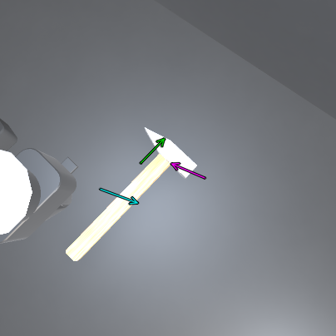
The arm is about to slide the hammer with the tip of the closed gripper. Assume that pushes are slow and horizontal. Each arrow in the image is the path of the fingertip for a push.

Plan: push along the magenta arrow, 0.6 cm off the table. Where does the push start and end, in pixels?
From (204, 177) to (171, 163)

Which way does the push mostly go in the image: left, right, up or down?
left

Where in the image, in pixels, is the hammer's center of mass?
(166, 160)

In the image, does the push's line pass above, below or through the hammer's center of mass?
Through it

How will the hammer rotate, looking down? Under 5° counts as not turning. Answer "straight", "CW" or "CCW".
straight
